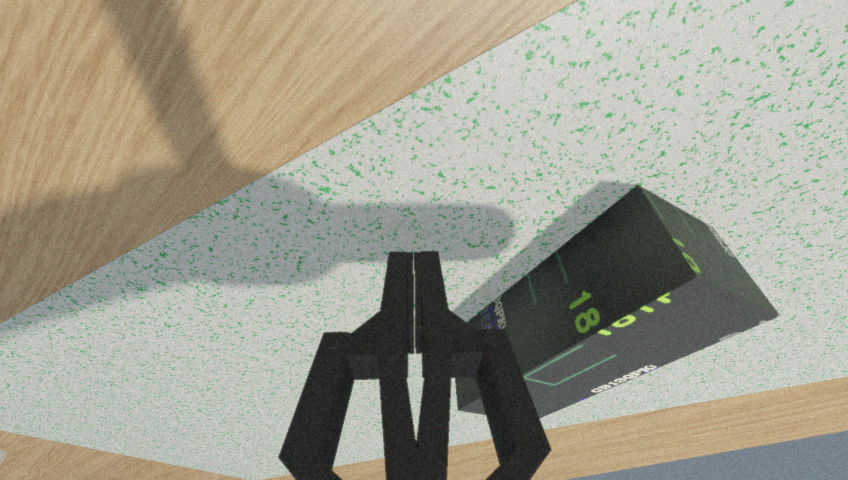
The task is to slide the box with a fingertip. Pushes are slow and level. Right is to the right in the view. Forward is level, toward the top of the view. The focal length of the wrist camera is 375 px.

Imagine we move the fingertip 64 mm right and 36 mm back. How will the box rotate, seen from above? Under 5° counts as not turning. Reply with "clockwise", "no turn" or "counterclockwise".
no turn
